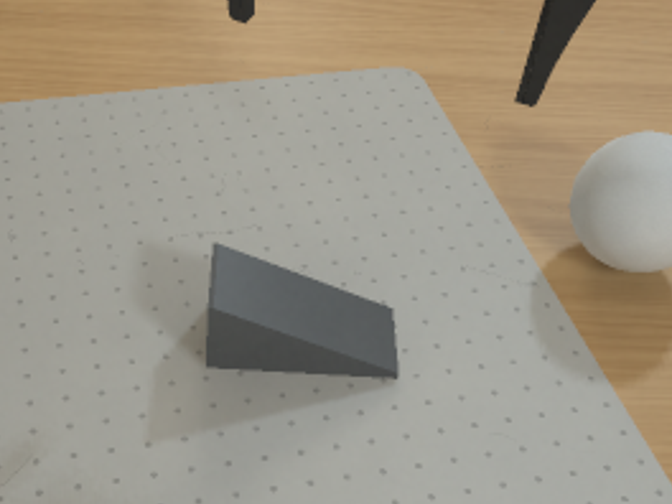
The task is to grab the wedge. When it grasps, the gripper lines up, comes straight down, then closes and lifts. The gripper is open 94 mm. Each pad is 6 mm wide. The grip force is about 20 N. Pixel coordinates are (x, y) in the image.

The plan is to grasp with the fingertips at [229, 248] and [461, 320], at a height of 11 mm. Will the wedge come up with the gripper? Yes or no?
No
